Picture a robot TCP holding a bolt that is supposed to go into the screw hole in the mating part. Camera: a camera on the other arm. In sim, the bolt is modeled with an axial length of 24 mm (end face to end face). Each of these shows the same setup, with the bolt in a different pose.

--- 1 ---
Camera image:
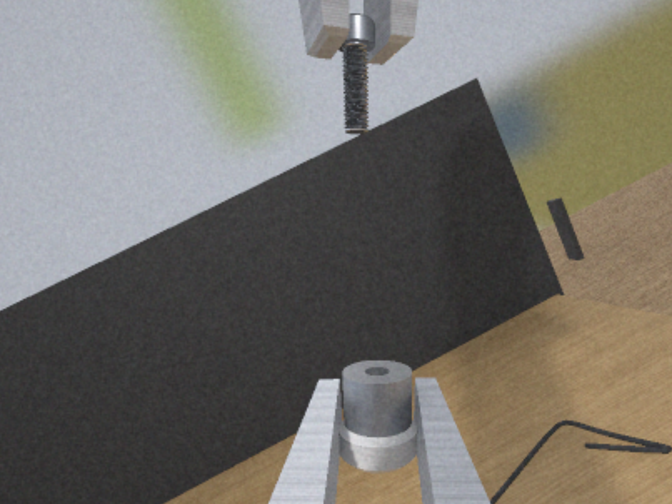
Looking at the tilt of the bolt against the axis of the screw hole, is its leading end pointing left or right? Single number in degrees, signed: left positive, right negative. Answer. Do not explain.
0
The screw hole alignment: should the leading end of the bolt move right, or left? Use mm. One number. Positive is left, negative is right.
-4
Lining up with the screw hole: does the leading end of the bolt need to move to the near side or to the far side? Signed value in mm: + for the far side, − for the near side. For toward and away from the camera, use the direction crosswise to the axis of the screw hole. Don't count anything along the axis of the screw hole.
-4
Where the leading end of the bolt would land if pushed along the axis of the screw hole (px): (361, 366)

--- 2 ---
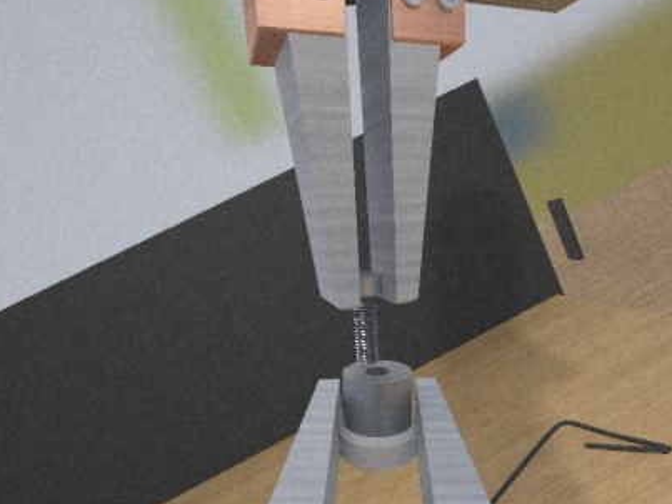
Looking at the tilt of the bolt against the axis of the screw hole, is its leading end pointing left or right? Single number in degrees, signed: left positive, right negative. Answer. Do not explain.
-2
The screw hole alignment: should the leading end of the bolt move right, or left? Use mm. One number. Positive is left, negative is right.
-2
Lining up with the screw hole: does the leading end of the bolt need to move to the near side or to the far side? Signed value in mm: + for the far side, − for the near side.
-3
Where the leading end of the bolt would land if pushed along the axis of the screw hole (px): (368, 367)

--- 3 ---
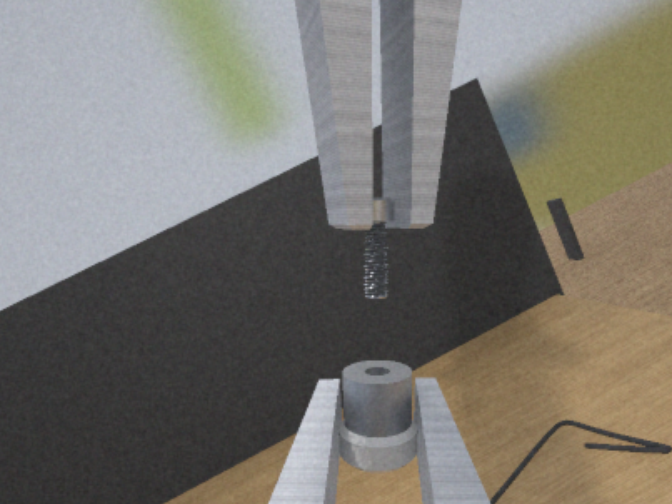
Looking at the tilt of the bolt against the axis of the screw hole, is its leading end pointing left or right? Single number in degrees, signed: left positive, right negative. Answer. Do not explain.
0
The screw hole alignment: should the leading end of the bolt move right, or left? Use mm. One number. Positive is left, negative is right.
0
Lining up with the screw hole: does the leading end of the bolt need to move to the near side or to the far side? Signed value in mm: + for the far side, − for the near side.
0
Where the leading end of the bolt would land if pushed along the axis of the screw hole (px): (377, 371)

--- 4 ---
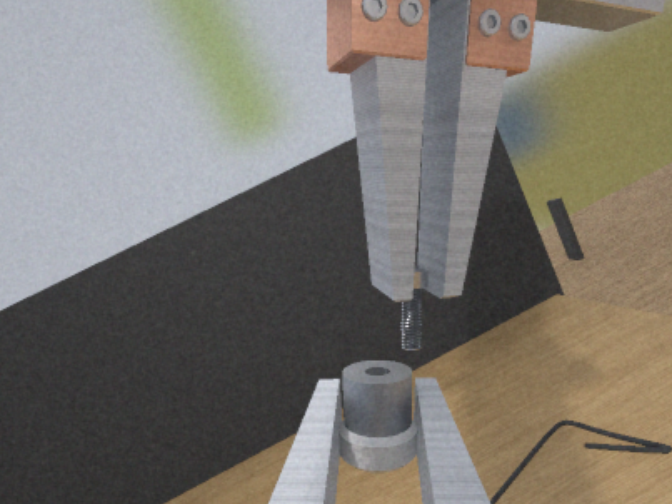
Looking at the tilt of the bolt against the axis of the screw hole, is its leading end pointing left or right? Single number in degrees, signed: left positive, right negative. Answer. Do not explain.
0
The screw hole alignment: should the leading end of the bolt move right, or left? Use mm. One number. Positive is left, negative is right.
+9
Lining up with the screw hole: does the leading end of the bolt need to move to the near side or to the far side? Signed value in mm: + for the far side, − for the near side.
-17
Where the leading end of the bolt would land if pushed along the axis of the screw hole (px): (411, 351)

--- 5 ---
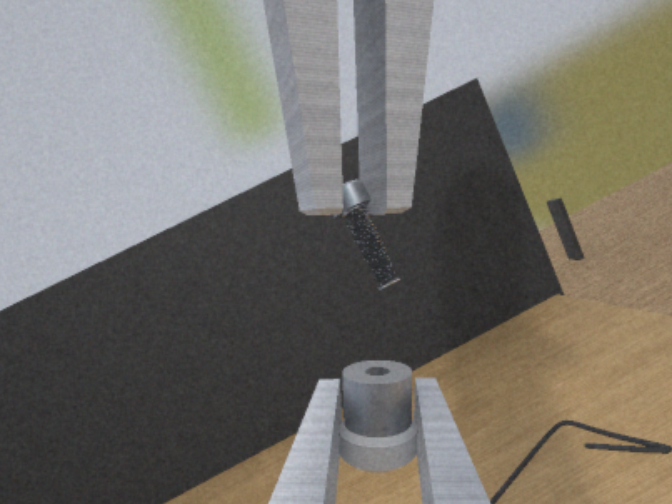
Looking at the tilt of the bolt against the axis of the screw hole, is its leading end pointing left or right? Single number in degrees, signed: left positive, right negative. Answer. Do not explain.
-26
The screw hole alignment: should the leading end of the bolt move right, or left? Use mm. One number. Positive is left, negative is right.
+3
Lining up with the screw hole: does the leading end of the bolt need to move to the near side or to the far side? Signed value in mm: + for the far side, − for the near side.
+10
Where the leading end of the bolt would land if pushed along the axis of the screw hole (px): (390, 385)

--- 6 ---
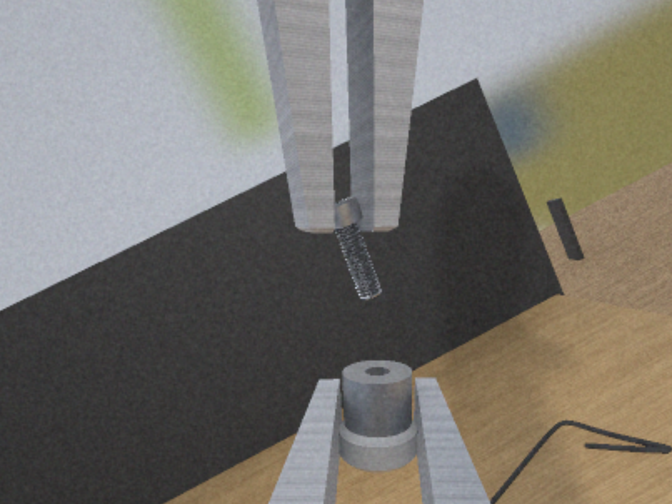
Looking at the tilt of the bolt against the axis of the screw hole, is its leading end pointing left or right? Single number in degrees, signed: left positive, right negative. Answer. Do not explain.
-18
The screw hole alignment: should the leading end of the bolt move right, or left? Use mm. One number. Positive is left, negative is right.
-1
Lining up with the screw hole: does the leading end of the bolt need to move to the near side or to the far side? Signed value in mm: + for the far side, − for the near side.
+1
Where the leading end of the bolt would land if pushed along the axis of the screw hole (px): (372, 372)

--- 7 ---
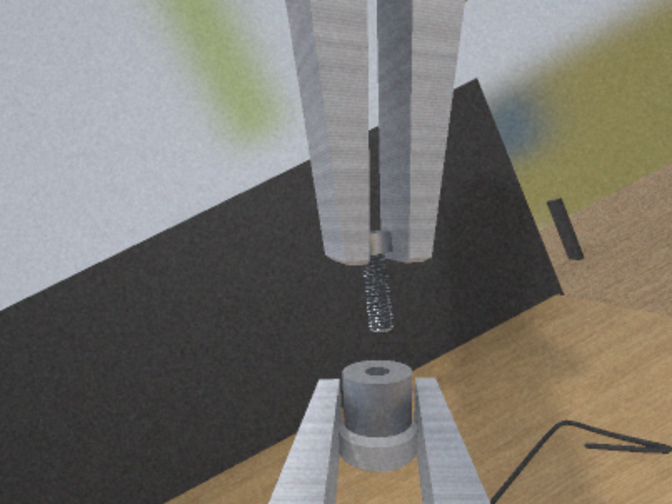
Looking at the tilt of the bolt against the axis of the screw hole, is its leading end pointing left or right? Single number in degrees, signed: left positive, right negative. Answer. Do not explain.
-6
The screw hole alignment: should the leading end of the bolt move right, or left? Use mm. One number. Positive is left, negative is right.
+1
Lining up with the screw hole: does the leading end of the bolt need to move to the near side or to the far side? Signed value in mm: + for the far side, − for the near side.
+4
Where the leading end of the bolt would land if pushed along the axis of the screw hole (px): (382, 376)

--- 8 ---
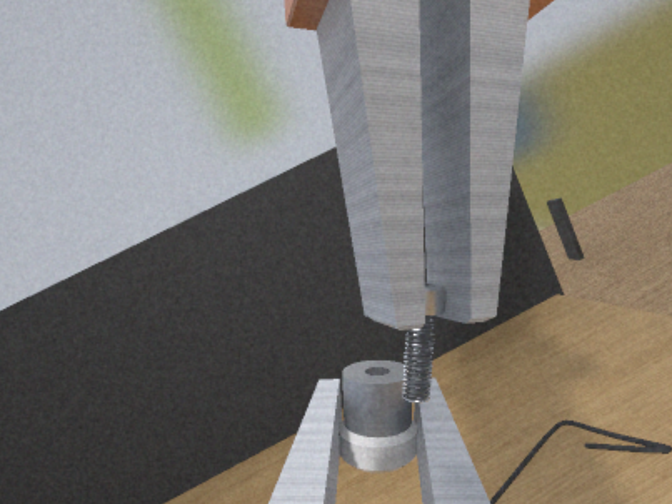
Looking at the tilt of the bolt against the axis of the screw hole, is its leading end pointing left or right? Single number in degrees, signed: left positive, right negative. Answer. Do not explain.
+3
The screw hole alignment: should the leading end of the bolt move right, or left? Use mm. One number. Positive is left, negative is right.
+9
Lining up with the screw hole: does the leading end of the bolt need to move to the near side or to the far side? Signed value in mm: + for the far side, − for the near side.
+23
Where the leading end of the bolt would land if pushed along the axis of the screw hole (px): (415, 408)
